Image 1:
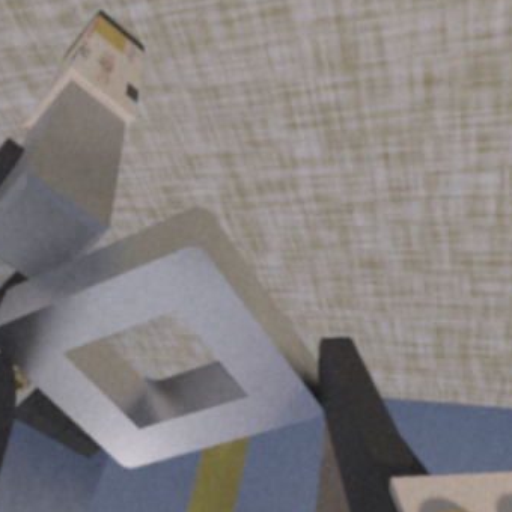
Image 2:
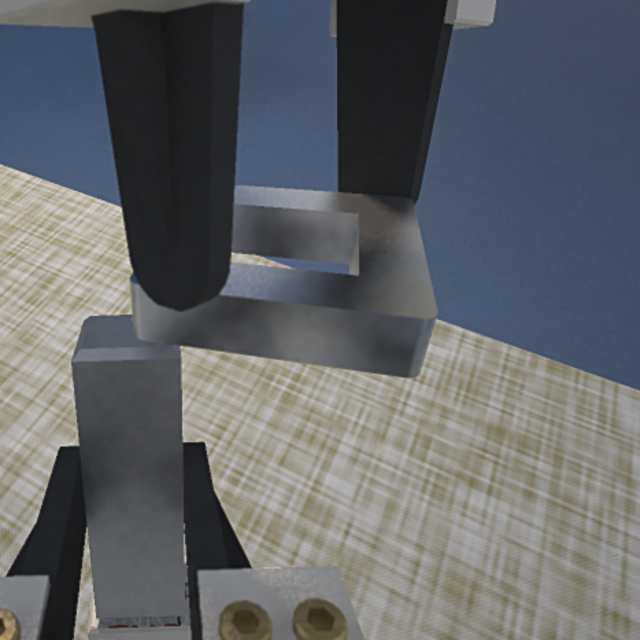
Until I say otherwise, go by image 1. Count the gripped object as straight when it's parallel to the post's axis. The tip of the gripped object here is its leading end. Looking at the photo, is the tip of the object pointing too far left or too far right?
It's pointing too far right.
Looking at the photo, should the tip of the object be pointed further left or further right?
It should be pointed further left.
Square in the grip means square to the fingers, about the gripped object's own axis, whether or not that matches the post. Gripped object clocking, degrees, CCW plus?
+30°
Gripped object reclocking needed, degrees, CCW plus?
-30°
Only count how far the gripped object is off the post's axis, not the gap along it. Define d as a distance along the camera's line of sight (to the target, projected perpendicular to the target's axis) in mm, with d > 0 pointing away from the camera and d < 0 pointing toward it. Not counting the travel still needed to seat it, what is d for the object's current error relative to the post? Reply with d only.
11.2
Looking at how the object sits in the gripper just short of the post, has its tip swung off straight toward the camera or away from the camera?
Its tip has swung 10° toward the camera.
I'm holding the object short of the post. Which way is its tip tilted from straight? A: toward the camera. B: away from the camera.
A
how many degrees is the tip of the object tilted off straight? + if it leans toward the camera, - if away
+10°
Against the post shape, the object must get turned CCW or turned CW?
CCW
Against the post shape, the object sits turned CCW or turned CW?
CW
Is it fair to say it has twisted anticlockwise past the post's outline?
No
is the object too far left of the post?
no
